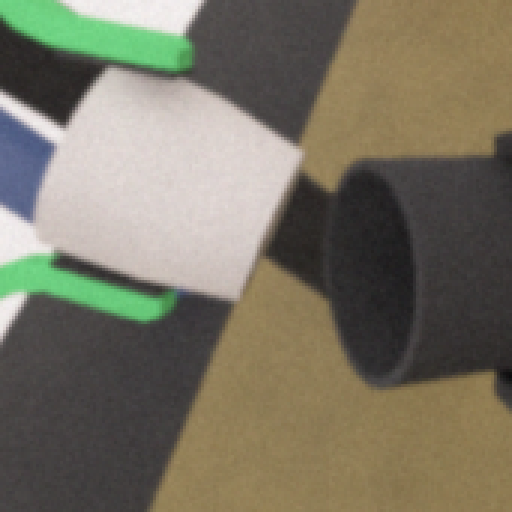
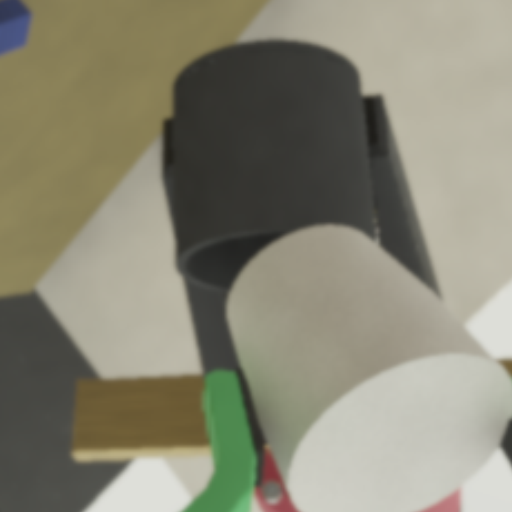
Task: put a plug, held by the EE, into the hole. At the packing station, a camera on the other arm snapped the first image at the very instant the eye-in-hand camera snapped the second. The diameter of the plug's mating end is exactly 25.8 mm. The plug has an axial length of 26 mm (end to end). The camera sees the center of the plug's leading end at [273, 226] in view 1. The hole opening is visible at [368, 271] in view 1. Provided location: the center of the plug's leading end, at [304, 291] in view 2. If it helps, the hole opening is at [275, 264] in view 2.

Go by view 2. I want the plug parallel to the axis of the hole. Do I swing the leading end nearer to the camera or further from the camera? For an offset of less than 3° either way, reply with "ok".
nearer
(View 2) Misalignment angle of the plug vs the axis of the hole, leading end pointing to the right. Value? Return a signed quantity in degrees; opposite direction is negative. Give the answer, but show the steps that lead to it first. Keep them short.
Leading end at [304, 291]
20 mm back along its center line: [378, 405]
If it were straight, that would be at [315, 449]
The difference has a component of 62.8 px to the right
At about 8.68 px/mm, that's 62.8 / 8.68 = 7.2 mm
Its back end leans asin(7.2 / 20) = 21° that way, so its leading end points to the left
So: -21
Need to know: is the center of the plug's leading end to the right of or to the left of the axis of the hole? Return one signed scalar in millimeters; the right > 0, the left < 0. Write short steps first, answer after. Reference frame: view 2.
Leading end at [304, 291], hole at [275, 264]
Gap along the axis ≈ 8.2 mm
Pushed straight in, it lands at [300, 231]
Its miss has a component of 26.8 px to the right
Scale that way ≈ 7.36 px/mm
Offset = 26.8 / 7.36 = 3.6 mm
So: 3.6
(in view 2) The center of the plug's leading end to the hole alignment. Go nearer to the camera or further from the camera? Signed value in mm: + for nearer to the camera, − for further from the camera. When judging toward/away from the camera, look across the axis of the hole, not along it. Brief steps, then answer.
View 2: leading end at [304, 291], hole at [275, 264]
View 1: leading end at [273, 226], hole at [368, 271]
Let g be the gap along the axis, d the offset away from view 2's camera, and s the offset to the right in view 2
s ≈ 3.6 mm
In view 2 it looks 3.5 mm out along the axis: 0.95 g + 0.32 d = 3.5
In view 1 it looks 12.2 mm out along the axis: 0.91 g - 0.4 d - 0.12 s = 12.2
Solving: g = 8.1 mm, d = -13.1 mm
So: -13.1
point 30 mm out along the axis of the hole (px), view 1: [119, 294]
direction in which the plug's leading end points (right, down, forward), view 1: [0.91, 0.40, 0.05]
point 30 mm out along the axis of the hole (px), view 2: [288, 481]
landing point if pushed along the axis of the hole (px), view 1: [329, 222]
